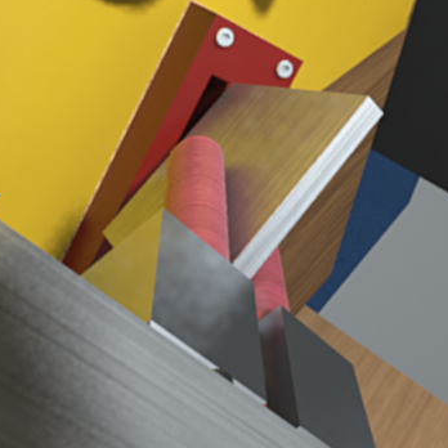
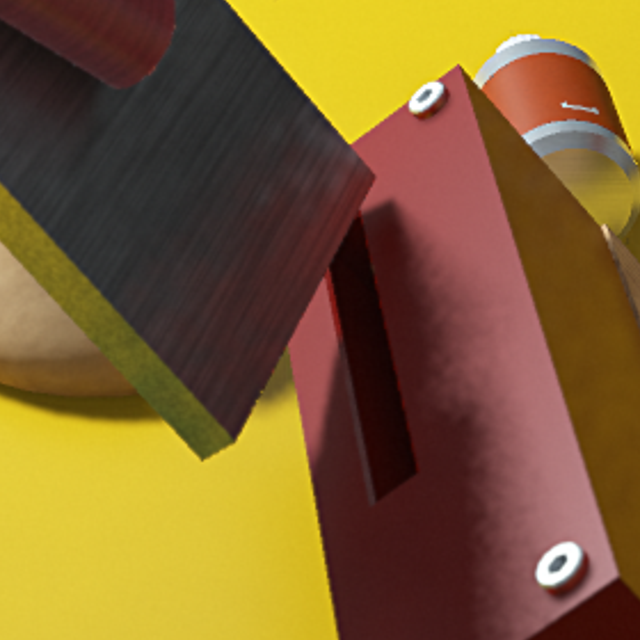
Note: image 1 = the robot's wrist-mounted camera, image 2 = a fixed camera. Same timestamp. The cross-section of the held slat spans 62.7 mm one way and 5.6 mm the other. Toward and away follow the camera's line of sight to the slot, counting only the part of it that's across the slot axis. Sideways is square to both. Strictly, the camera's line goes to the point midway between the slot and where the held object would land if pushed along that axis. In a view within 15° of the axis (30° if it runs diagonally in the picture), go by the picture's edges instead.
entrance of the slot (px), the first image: (177, 163)
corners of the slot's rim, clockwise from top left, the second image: (320, 238), (357, 211), (415, 471), (373, 501)
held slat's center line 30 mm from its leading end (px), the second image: (139, 134)

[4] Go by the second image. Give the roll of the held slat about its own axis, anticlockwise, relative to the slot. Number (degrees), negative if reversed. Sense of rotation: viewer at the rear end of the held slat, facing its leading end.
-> -19
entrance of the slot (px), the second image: (364, 346)
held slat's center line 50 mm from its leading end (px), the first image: (233, 190)

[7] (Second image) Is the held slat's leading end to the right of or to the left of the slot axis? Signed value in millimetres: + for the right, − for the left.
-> -3.1

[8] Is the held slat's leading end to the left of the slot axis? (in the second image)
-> yes
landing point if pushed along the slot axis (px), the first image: (170, 152)
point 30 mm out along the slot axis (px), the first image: (199, 198)
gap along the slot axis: 8.6 mm

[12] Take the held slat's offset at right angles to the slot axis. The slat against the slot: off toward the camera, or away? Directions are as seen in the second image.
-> away

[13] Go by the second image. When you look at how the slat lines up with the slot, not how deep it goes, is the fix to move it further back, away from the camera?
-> No
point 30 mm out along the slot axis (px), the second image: (213, 189)
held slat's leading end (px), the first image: (175, 160)

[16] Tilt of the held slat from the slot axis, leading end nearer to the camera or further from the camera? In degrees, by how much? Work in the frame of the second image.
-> nearer, 12°
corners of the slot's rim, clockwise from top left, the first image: (212, 75), (228, 83), (144, 246), (127, 241)
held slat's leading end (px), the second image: (295, 310)
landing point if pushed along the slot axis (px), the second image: (337, 353)

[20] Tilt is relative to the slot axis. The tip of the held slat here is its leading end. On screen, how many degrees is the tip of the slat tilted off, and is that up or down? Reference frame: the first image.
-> 11°, down

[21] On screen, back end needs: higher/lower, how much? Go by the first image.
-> Lower, 11°

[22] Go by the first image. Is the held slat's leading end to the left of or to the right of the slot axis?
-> left

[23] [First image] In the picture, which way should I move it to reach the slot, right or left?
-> right
